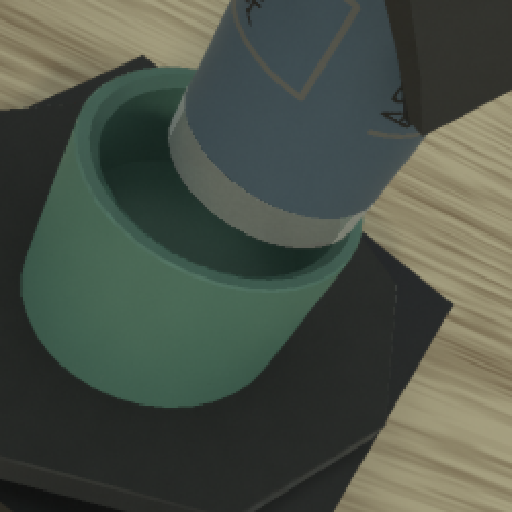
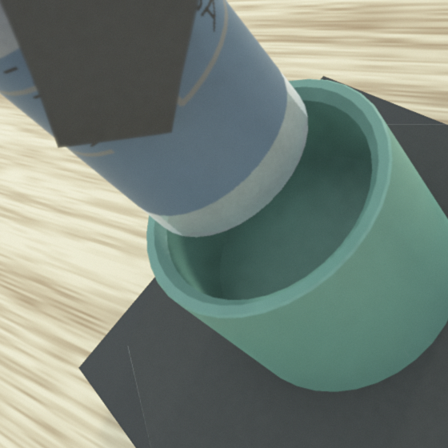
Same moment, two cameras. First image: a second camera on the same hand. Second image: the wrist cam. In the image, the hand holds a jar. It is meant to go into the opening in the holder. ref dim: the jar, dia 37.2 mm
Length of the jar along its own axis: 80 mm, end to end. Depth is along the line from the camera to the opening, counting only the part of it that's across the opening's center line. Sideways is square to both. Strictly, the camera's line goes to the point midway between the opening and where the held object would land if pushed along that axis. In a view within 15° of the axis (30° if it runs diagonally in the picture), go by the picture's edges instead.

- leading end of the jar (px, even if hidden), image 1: (267, 172)
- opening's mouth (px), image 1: (234, 169)
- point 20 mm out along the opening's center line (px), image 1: (277, 94)
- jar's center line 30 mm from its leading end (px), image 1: (344, 52)
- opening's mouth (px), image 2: (255, 189)
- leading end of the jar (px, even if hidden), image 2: (228, 160)
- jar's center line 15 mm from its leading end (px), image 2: (185, 116)
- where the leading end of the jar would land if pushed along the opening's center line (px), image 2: (242, 174)
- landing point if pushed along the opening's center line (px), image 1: (255, 191)
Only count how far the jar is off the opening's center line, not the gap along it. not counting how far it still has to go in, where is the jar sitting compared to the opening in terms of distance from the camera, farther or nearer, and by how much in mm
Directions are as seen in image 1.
nearer, 2.4 mm
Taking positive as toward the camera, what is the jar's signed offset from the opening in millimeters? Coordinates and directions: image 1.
+2.4 mm
